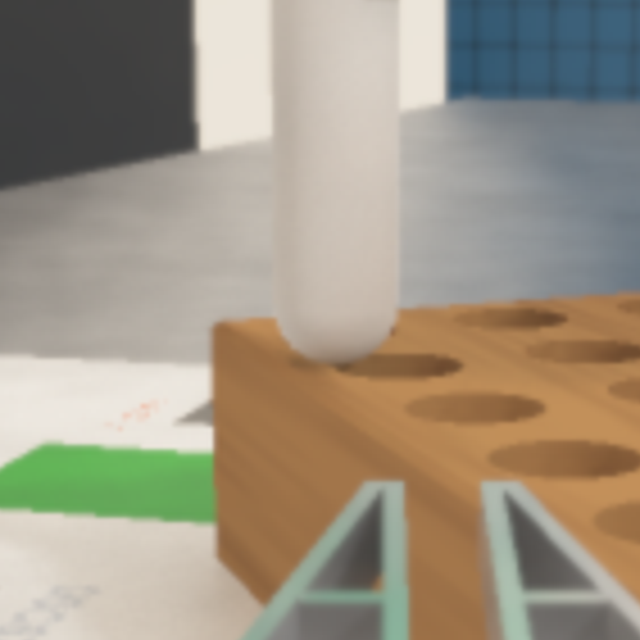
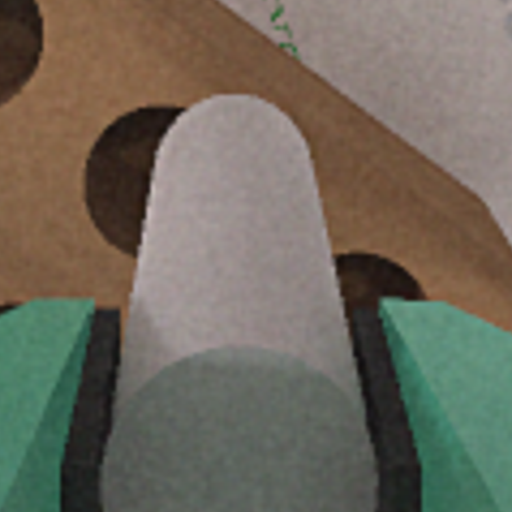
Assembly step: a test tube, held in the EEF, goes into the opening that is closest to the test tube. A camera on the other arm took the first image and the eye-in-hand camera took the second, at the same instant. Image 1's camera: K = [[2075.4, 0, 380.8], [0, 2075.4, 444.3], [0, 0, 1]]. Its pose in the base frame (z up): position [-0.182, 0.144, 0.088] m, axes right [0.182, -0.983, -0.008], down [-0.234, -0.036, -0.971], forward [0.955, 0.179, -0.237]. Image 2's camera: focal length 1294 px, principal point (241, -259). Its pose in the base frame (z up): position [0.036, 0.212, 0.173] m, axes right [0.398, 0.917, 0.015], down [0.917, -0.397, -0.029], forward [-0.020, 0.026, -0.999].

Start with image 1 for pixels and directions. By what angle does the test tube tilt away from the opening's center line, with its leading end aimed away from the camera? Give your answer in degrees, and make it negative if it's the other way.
0
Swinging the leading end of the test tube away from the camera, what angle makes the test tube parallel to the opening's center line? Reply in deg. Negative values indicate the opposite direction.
0
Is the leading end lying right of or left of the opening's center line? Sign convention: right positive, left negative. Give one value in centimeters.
-0.81
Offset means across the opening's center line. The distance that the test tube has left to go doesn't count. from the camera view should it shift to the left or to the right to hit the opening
to the right
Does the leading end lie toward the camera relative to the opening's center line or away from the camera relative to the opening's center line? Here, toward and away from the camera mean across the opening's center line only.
away
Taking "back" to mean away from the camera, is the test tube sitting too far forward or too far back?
too far back
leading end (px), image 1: (335, 362)
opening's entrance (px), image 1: (399, 365)
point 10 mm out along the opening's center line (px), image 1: (399, 287)
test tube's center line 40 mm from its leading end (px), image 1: (334, 43)
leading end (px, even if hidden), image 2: (232, 152)
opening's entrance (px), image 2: (161, 183)
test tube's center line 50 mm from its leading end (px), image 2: (237, 377)
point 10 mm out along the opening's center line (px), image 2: (156, 215)
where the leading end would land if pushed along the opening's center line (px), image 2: (232, 152)
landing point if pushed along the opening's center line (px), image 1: (336, 363)
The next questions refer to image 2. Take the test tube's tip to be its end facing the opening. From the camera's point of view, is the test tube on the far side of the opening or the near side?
The near side
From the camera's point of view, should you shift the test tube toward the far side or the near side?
The far side
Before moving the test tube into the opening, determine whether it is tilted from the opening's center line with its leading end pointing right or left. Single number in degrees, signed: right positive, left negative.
0
